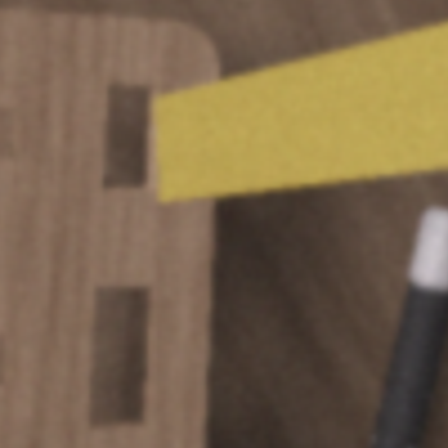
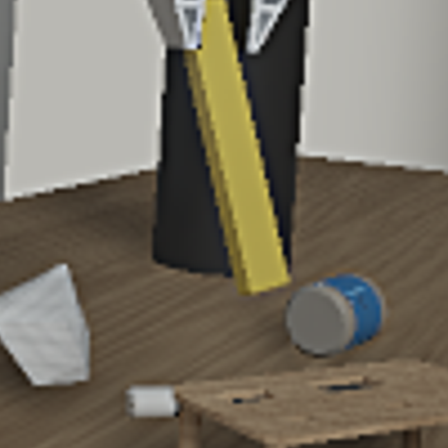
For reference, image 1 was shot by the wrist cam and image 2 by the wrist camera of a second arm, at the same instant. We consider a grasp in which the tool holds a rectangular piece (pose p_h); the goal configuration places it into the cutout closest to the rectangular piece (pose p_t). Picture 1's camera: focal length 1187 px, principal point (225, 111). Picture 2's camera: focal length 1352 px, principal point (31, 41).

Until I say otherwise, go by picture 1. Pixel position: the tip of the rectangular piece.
(171, 149)
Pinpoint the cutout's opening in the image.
(130, 137)
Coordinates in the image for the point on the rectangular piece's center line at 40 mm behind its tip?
(402, 107)
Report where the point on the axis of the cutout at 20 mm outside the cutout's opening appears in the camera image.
(171, 144)
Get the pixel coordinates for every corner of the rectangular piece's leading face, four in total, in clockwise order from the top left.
(152, 98), (183, 99), (189, 200), (158, 201)
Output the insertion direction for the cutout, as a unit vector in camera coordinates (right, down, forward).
[-0.33, -0.02, 0.94]
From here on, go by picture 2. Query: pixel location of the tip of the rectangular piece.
(264, 289)
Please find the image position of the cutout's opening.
(249, 395)
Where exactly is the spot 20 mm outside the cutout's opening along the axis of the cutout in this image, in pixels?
(255, 311)
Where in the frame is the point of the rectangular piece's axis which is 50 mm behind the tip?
(217, 83)
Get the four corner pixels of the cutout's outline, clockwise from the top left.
(218, 394), (264, 389), (281, 396), (234, 402)
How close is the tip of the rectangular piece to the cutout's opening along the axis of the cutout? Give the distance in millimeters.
26 mm
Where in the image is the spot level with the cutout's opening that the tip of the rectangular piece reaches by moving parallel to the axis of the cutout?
(256, 397)
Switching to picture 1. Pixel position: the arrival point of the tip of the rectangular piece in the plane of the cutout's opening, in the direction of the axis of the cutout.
(118, 141)
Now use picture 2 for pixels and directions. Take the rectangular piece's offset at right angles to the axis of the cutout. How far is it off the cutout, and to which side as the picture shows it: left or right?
2 mm to the right
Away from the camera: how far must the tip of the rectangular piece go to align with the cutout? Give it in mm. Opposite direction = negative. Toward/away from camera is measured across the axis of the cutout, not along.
1
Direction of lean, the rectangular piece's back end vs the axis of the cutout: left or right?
Left
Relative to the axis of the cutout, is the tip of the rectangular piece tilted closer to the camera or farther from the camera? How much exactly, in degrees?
Closer, 6°
